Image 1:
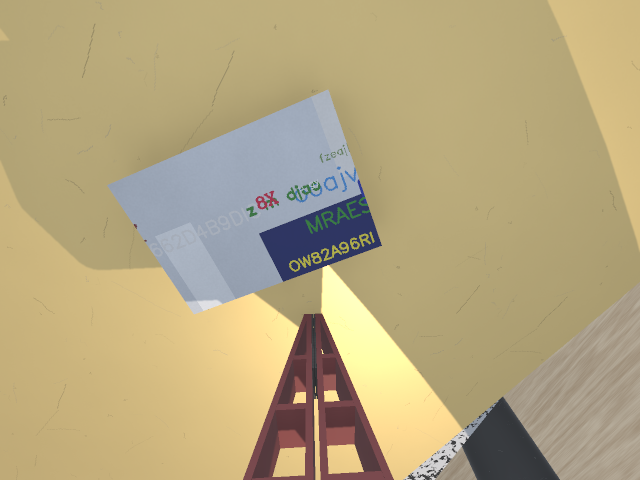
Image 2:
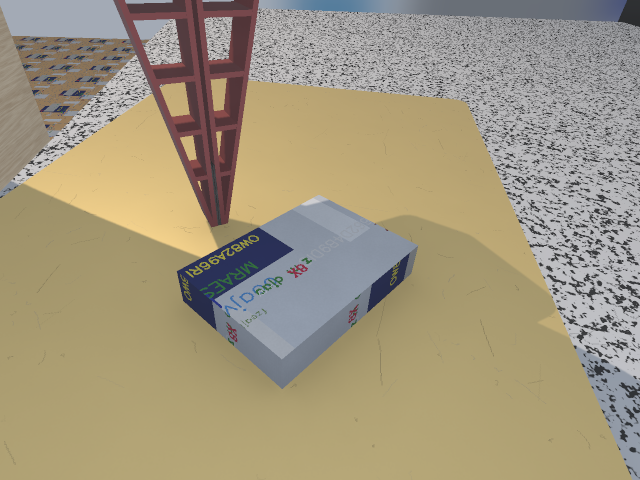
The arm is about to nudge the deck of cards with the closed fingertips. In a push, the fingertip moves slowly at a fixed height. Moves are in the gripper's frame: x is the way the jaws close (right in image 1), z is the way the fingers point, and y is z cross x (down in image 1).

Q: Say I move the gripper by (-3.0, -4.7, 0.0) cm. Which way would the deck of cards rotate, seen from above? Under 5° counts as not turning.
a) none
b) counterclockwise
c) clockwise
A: c

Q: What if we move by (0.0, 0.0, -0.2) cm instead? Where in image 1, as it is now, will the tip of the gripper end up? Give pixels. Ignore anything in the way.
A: (314, 330)

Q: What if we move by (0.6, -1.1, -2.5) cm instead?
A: (327, 344)

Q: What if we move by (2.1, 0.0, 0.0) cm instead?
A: (354, 325)

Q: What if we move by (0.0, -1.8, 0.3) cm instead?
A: (312, 293)
